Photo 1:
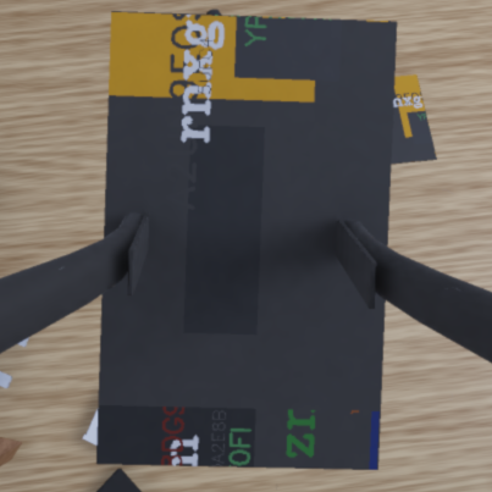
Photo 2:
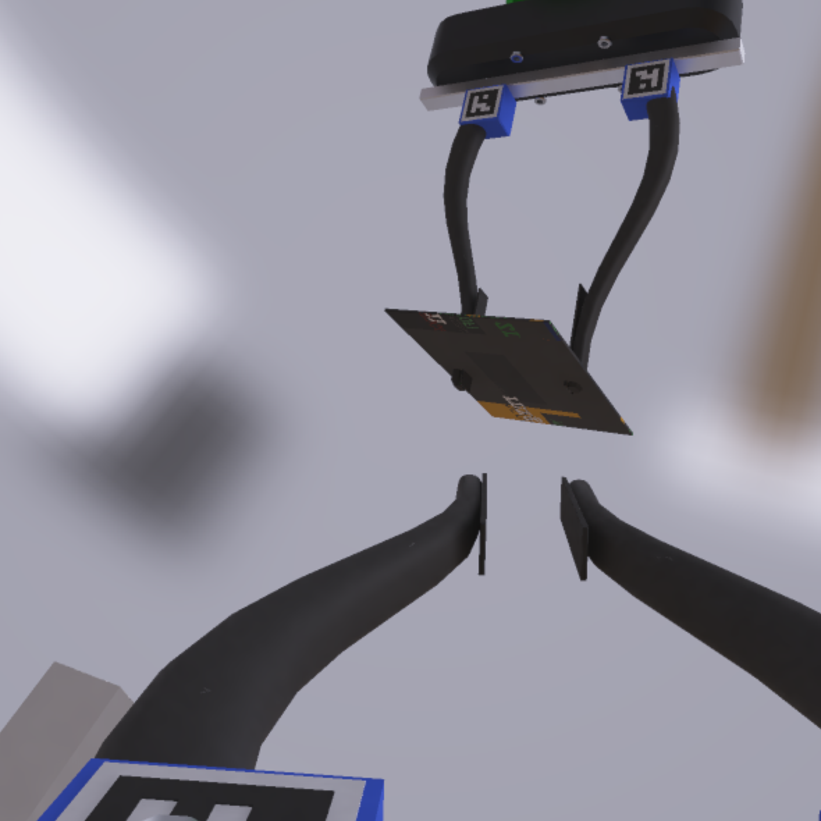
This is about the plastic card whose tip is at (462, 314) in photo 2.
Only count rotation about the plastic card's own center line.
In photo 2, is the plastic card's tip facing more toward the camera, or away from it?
toward
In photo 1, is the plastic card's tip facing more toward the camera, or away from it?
away
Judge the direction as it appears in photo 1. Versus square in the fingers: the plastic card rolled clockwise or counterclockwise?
counterclockwise
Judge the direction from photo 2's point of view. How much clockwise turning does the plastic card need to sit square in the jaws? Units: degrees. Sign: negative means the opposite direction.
-6
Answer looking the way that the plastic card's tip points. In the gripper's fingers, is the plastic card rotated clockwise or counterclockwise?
counterclockwise
